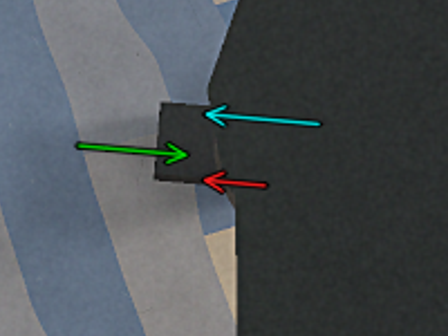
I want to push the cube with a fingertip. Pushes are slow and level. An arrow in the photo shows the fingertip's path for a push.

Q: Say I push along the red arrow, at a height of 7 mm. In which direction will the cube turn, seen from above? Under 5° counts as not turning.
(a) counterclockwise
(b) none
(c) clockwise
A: c
